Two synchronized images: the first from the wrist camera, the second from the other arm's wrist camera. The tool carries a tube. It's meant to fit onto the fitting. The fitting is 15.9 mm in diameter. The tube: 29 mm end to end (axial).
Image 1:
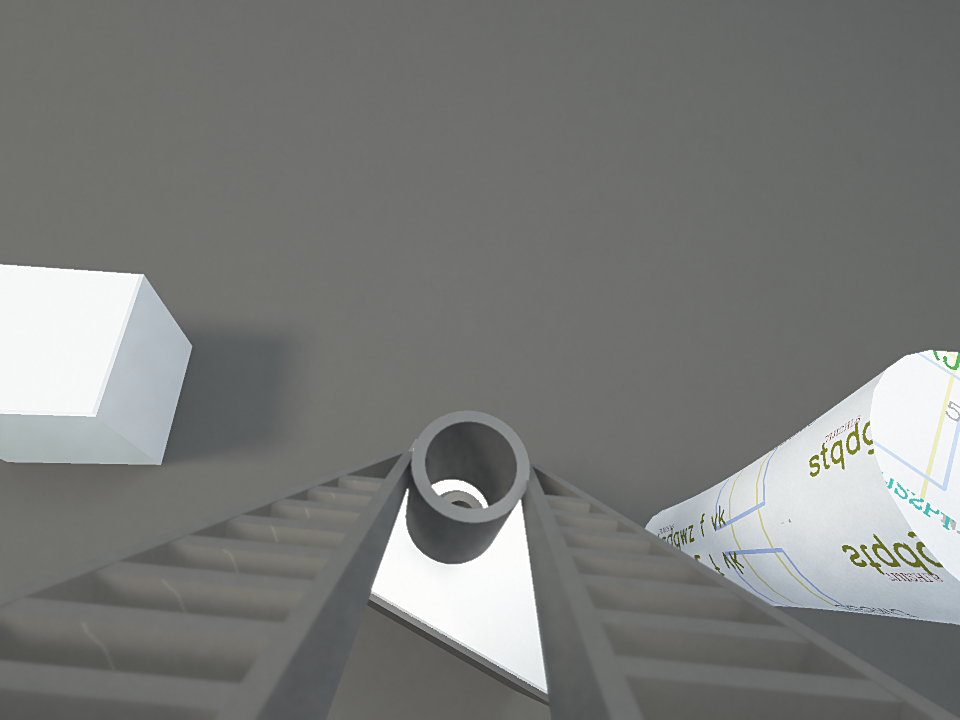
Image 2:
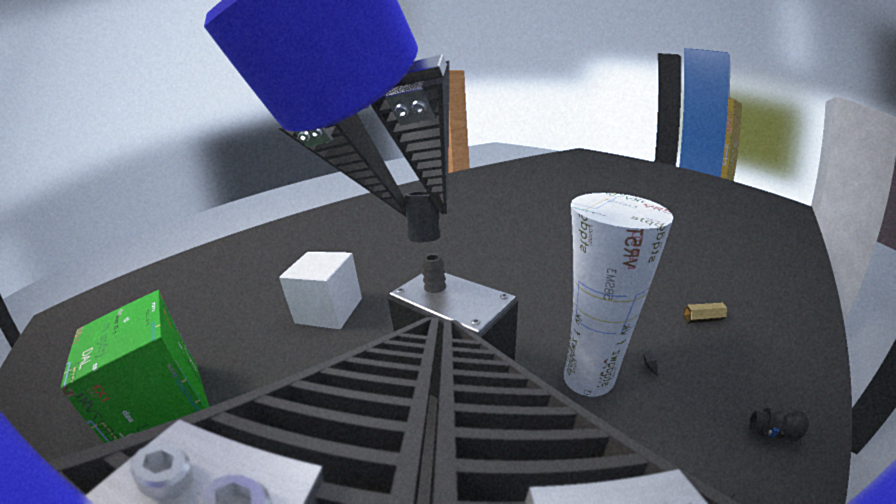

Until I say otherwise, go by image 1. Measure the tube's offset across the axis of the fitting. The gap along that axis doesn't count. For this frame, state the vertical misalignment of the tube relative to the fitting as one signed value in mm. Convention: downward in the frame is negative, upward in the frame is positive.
-3 mm
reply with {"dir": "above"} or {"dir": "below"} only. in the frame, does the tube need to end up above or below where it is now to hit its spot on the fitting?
{"dir": "above"}
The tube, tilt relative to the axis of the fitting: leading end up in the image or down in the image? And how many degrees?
Down, 7.1 degrees
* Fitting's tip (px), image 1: [459, 516]
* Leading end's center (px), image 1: [452, 515]
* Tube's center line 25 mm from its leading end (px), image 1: [468, 470]
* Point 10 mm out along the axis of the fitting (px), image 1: [464, 508]
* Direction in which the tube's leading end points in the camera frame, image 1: [-0.16, 0.57, 0.81]
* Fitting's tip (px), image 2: [432, 257]
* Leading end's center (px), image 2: [424, 237]
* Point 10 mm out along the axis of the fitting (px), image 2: [431, 243]
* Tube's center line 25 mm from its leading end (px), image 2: [421, 199]
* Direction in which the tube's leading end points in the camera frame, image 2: [0.04, 0.94, 0.33]
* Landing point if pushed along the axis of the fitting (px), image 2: [426, 259]
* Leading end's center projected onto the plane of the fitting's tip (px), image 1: [445, 527]
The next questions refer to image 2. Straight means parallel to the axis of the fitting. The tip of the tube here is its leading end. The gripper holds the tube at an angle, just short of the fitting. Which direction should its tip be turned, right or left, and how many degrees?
Right, 2.0 degrees
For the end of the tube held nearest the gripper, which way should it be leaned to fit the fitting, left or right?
left
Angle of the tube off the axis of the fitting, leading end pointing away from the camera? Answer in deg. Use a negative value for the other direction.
-6.8
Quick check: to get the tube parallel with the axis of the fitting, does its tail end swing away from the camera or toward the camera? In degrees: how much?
Toward, 6.8 degrees
